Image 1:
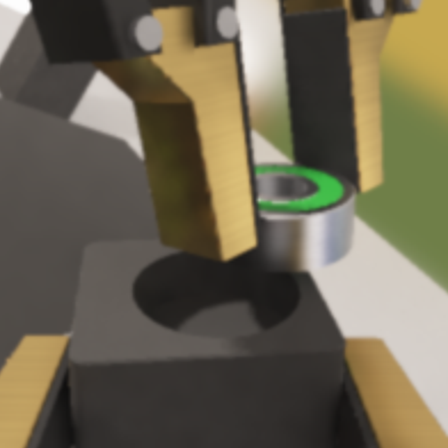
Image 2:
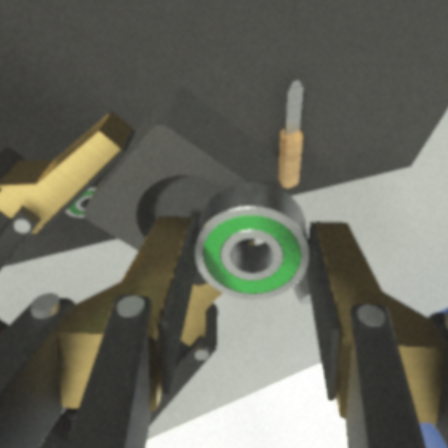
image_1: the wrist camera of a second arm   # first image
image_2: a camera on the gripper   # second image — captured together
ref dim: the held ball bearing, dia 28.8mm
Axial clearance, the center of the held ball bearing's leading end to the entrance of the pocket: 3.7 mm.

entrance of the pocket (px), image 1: [215, 287]
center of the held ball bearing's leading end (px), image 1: [277, 236]
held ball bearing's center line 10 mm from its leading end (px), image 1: [277, 188]
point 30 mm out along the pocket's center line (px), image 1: [219, 124]
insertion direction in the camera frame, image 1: [-0.01, 0.96, 0.30]
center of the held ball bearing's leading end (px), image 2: [252, 228]
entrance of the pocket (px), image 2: [188, 219]
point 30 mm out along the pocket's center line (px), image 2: [169, 312]
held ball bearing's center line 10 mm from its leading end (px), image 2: [251, 254]
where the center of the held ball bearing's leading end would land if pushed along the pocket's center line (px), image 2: [252, 219]
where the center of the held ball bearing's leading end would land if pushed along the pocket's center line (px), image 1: [276, 253]
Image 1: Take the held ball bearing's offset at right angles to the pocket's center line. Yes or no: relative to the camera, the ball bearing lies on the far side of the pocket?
Yes
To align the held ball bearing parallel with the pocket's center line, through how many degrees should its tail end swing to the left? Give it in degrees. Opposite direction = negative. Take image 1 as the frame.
-2
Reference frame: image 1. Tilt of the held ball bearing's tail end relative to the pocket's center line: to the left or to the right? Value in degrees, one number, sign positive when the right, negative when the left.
-2
